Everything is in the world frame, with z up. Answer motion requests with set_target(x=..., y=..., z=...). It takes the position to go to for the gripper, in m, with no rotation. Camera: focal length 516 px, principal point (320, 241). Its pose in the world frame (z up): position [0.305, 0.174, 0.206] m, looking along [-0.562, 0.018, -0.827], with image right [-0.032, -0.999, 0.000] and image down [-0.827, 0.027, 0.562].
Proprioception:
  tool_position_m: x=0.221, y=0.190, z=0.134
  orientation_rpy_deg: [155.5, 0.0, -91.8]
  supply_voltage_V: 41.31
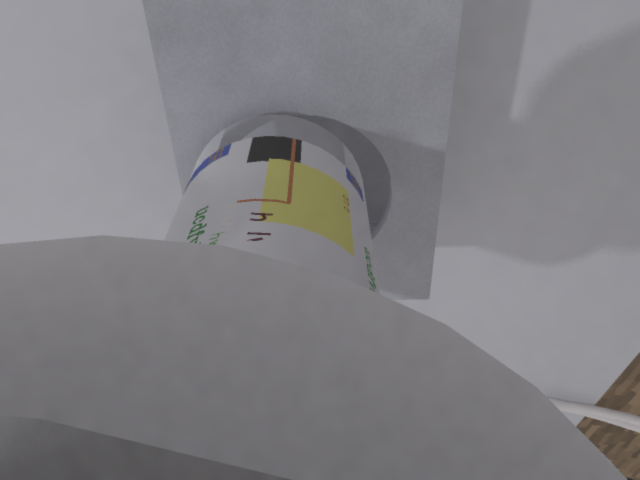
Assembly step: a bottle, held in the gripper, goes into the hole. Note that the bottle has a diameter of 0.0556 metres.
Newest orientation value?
[155.5, 0.0, -91.8]
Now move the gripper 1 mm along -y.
set_target(x=0.221, y=0.189, z=0.134)
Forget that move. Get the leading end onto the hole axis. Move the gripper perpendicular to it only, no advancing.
set_target(x=0.218, y=0.181, z=0.134)
